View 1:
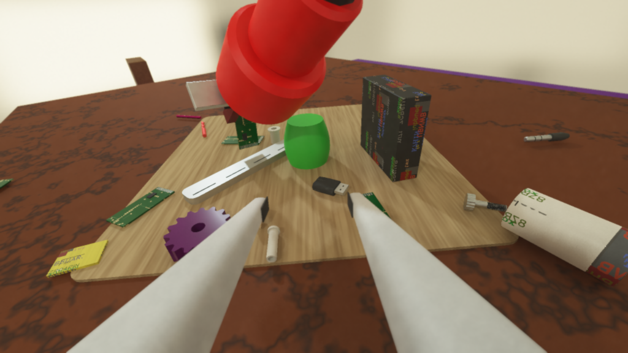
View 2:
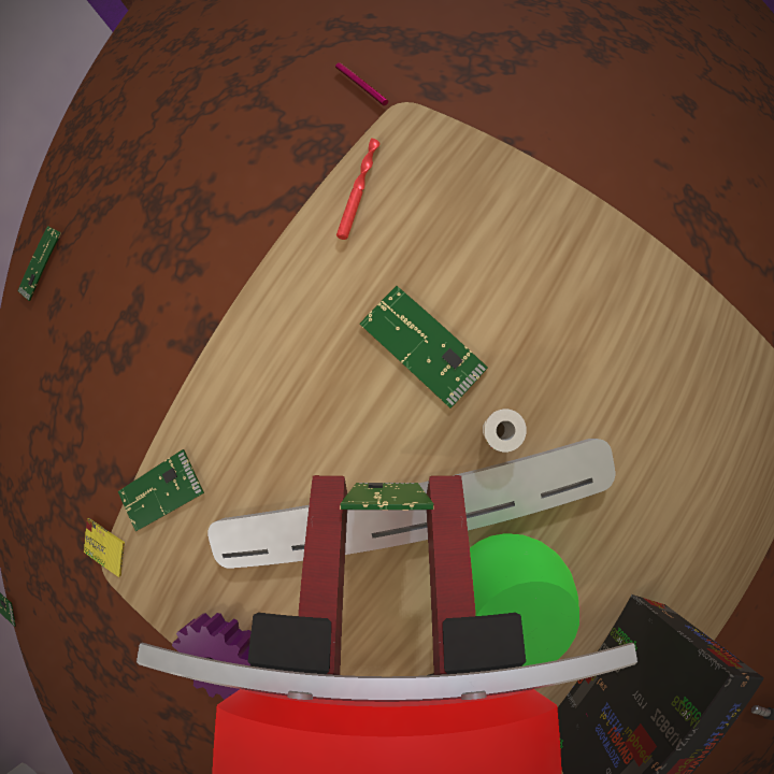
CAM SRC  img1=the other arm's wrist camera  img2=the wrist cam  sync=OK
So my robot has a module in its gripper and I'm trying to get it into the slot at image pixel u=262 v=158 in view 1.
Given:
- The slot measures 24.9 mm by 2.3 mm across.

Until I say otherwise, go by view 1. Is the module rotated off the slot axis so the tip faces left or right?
left
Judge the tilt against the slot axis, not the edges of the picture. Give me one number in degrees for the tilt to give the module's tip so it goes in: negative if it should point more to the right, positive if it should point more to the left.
-4°
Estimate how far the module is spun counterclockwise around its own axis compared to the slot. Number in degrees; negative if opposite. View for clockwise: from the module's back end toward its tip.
-13
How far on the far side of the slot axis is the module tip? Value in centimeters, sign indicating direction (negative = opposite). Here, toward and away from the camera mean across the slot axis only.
1.79
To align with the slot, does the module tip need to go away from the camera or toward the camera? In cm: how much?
toward, 1.79 cm
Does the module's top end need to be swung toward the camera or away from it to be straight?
The top end needs to be swung toward the camera.
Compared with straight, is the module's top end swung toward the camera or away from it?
The top end is swung away from the camera.
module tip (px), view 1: [249, 147]
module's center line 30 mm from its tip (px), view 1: [245, 122]
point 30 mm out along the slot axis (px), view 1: [257, 134]
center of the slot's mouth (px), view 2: [400, 530]
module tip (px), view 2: [387, 484]
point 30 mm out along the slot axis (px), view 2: [395, 553]
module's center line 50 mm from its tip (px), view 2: [387, 504]
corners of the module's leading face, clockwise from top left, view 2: [356, 482], [417, 482], [417, 486], [356, 486]
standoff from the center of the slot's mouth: 0.87 cm
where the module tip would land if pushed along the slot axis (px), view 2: [388, 481]
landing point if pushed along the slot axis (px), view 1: [250, 153]
